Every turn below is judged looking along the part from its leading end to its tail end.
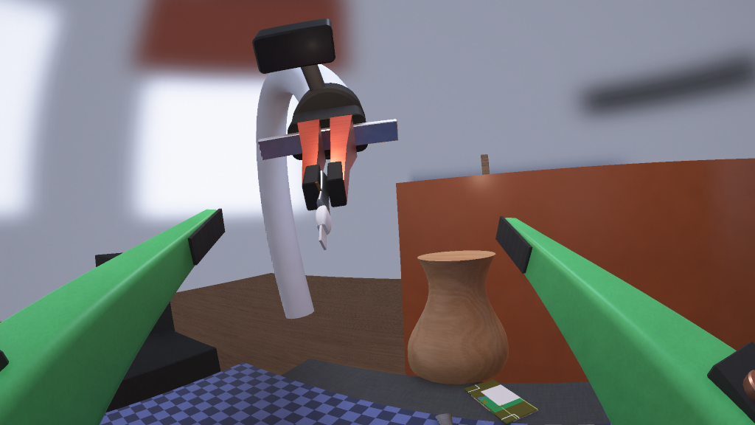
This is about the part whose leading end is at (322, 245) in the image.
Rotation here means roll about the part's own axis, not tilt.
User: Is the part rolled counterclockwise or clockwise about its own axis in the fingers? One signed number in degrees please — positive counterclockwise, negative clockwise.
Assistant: 12
